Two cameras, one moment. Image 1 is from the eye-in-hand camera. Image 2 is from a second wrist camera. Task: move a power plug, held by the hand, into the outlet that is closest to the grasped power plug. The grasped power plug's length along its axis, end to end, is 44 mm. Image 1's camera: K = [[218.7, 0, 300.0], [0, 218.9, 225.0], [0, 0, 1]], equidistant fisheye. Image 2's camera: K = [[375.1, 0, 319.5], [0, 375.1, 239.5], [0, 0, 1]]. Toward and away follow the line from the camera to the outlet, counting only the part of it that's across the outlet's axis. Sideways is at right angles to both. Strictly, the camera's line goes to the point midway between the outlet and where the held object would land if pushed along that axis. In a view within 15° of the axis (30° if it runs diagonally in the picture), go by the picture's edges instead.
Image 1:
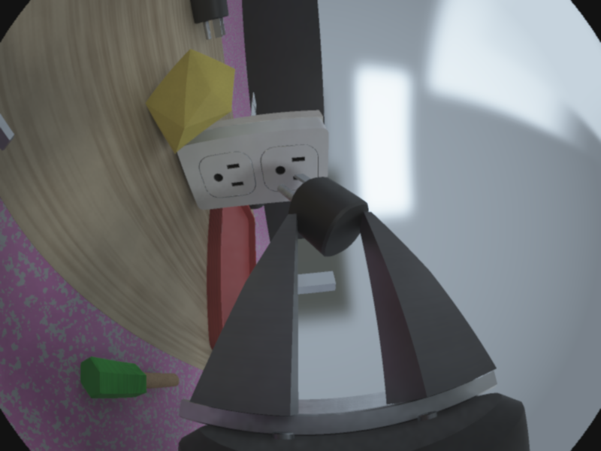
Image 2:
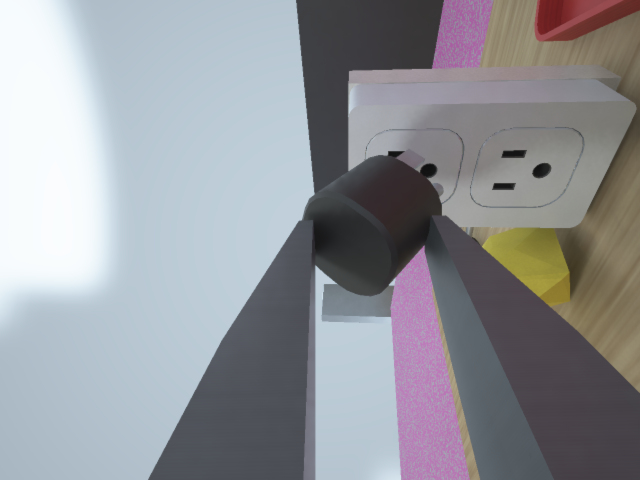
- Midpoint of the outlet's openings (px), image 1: [290, 169]
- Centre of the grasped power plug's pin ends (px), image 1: [288, 186]
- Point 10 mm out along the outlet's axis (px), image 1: [291, 178]
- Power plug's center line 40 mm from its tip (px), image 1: [341, 225]
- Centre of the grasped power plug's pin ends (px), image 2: [422, 179]
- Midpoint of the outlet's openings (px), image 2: [411, 170]
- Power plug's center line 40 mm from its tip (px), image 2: [352, 240]
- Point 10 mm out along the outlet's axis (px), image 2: [415, 185]
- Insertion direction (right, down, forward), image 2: [0.08, -0.63, 0.77]
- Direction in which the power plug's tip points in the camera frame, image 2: [0.62, -0.50, 0.61]
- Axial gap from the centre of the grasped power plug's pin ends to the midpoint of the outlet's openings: 12.1 mm
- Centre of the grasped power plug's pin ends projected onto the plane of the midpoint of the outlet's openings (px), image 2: [417, 161]
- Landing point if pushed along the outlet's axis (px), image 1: [288, 175]
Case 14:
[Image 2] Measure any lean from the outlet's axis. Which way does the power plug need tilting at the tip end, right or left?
Left
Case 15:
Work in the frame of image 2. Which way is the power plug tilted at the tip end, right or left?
Right
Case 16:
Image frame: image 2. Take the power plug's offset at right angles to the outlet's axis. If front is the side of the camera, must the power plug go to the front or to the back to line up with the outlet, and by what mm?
To the back, 3.1 mm.
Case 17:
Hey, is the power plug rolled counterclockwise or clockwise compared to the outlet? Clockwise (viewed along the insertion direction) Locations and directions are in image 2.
Clockwise
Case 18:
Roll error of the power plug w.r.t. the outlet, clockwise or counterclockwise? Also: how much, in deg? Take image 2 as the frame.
Clockwise, 18.1°
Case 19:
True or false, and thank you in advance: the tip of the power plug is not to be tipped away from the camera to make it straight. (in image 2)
True
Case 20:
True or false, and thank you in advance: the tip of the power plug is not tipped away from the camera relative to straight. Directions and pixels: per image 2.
False
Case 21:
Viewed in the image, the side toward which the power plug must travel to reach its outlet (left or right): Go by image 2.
Left
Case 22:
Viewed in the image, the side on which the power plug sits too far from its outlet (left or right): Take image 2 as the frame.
Right
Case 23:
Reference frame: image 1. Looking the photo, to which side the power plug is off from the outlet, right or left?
Left
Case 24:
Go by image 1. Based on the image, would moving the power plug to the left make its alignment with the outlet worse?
Yes
